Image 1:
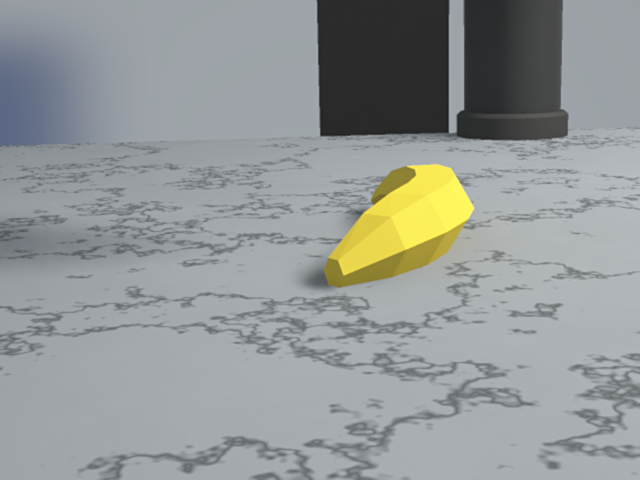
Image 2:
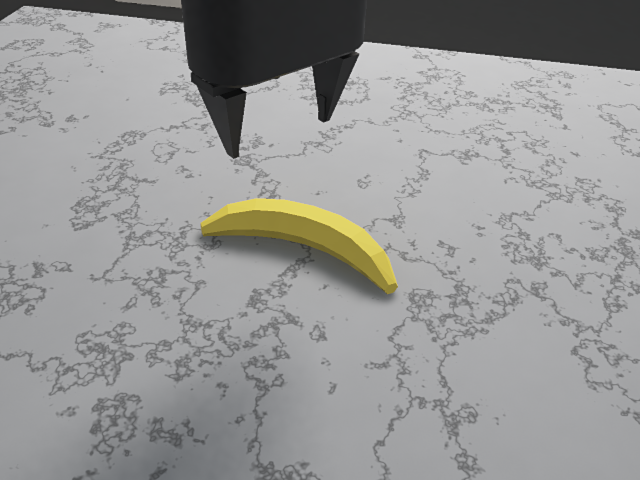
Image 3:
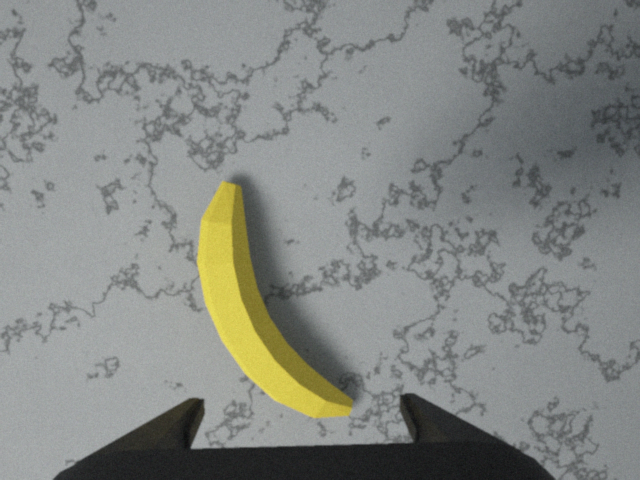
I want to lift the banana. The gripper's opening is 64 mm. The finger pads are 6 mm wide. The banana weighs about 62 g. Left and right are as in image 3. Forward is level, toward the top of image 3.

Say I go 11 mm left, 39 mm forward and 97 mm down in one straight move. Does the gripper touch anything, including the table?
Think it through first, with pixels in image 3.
Path of the gripper's tip: [303, 403] to [282, 243]
Height above the table: 101 mm to 4 mm
After 84 mm, a finger hits the banana at [220, 269].
Answer: Yes
